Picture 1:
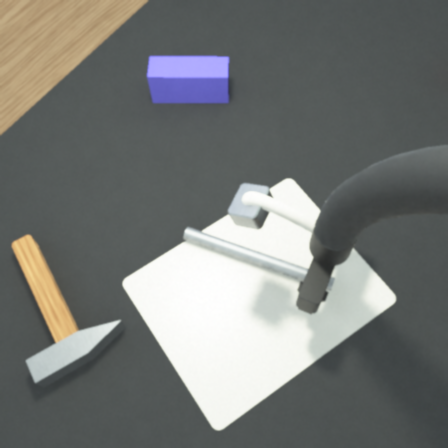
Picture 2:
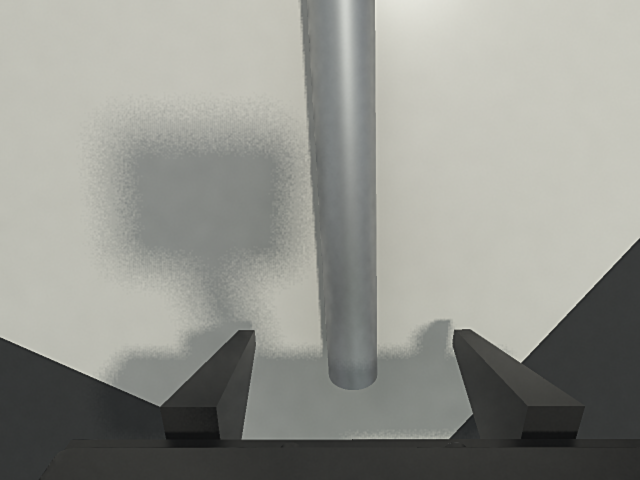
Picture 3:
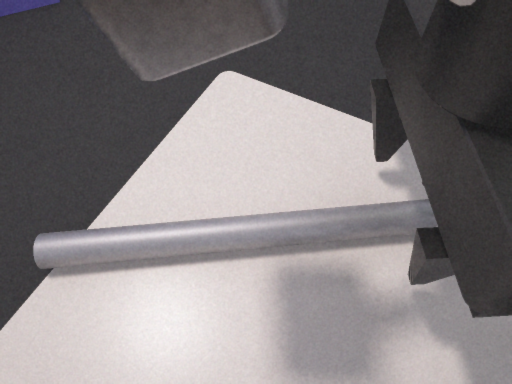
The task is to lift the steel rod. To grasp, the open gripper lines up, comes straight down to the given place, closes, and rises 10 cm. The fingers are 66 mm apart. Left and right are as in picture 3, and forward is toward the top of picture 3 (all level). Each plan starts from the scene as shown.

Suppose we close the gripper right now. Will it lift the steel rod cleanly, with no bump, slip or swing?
No.

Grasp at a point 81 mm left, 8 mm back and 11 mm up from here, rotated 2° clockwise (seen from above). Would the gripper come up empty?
Yes.

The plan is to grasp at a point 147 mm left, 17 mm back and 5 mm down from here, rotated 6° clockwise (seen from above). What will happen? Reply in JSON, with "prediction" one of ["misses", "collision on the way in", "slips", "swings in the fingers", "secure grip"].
{"prediction": "swings in the fingers"}

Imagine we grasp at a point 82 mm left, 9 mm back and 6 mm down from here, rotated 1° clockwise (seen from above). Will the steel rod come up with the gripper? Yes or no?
Yes

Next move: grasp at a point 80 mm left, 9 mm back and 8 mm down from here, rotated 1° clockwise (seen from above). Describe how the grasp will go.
It's held firmly, and lifts cleanly.

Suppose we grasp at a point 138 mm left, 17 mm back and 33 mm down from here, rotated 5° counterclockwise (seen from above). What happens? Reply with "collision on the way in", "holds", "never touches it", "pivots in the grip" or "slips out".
collision on the way in
